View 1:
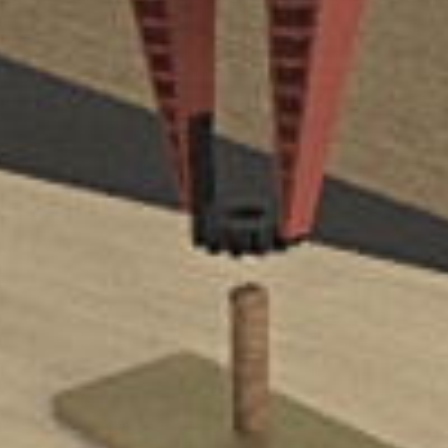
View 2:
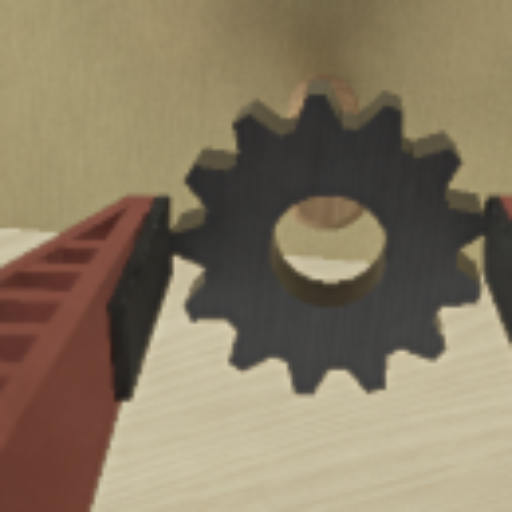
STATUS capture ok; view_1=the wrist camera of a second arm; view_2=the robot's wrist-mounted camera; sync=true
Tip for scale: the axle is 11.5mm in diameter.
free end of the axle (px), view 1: [248, 288]
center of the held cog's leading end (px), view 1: [246, 239]
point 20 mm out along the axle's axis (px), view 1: [246, 223]
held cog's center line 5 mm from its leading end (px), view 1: [246, 223]
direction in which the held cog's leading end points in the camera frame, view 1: [0.03, 0.90, 0.44]
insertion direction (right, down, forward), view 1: [0.05, 0.92, 0.40]
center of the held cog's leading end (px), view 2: [330, 229]
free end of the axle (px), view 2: [326, 190]
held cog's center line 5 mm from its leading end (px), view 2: [329, 243]
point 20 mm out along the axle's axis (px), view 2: [328, 243]
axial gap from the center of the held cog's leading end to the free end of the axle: 15.2 mm
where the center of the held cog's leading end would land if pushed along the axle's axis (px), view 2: [328, 190]
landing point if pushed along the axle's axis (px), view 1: [247, 287]

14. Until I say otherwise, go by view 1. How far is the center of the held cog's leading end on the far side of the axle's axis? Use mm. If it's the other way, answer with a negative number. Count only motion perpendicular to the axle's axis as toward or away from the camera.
+0.2
